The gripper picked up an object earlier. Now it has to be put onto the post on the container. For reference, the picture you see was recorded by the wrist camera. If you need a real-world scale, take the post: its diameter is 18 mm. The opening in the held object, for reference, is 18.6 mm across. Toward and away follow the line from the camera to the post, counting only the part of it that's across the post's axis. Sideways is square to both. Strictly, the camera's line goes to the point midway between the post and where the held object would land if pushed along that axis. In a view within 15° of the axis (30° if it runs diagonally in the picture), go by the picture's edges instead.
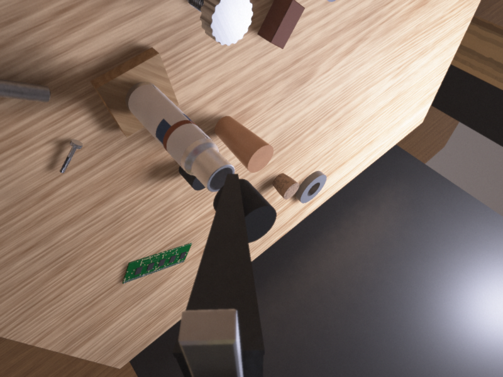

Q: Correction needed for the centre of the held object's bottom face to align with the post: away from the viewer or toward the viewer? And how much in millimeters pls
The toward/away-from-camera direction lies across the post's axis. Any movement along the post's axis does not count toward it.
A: away, 3.2 mm

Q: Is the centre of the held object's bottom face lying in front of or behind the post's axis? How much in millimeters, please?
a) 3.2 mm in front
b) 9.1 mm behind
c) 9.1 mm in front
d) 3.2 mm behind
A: a

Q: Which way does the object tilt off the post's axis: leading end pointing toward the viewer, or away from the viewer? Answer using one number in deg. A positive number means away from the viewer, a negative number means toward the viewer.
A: 10

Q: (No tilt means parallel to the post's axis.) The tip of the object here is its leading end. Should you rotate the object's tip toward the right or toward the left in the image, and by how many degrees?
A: Toward the left, 3°

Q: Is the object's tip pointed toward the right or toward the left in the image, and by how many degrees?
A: Toward the right, 3°
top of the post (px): [221, 178]
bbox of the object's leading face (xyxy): [212, 178, 251, 214]
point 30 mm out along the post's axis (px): [258, 216]
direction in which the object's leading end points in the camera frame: [-0.54, -0.57, 0.62]
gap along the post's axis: 13.9 mm
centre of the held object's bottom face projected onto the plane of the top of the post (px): [216, 179]
